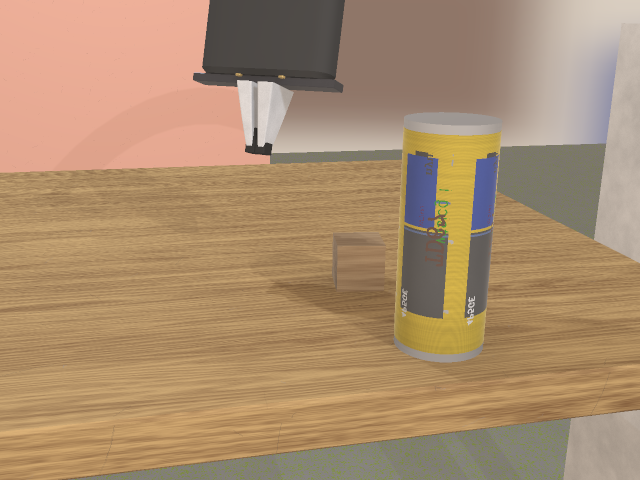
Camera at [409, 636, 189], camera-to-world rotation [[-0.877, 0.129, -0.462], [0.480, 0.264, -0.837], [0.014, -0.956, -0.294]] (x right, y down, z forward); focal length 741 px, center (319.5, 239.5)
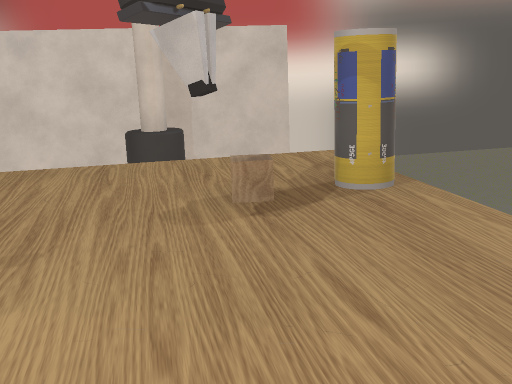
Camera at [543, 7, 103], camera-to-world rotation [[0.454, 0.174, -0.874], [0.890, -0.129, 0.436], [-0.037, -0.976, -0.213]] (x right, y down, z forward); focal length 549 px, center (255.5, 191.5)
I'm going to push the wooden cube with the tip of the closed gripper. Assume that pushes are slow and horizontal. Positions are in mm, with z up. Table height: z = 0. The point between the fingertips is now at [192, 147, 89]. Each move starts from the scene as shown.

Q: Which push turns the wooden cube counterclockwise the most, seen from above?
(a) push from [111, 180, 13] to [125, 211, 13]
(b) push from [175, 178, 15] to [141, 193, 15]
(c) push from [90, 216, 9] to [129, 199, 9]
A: (c)

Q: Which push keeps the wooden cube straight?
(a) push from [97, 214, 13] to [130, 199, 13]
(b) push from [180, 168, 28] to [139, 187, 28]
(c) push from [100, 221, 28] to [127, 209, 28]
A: (c)
